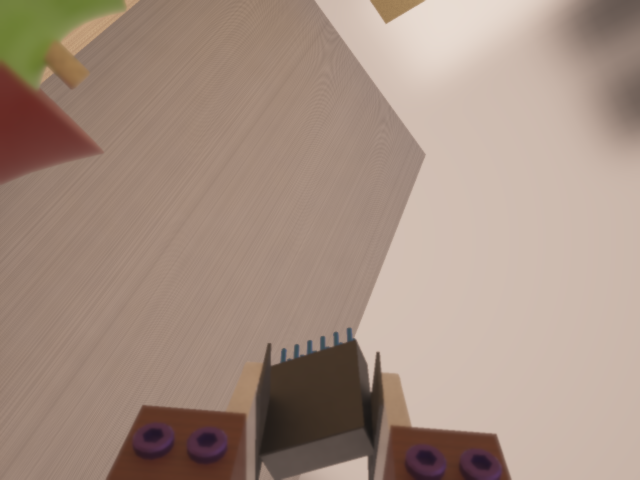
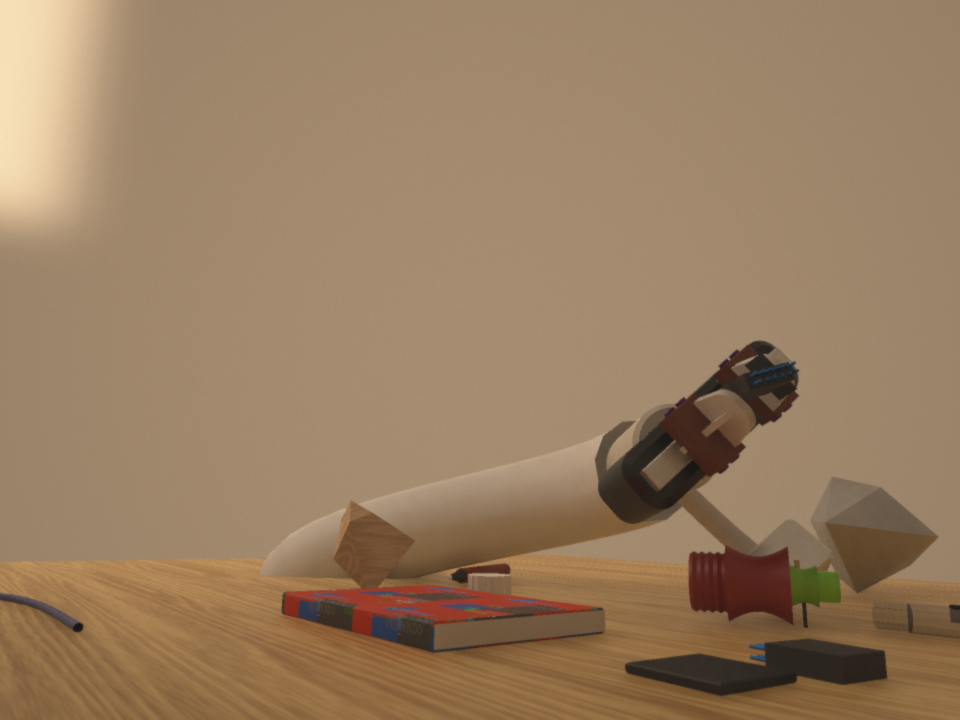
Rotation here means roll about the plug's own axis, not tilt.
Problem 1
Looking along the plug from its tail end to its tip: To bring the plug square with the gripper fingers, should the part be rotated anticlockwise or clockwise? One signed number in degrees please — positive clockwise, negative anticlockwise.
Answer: 25

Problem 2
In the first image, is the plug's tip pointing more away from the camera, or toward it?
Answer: Away

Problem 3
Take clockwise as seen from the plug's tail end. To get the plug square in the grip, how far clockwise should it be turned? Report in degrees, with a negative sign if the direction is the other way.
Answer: 25

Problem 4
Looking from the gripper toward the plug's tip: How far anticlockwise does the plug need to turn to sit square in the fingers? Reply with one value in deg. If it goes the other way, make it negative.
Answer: -25
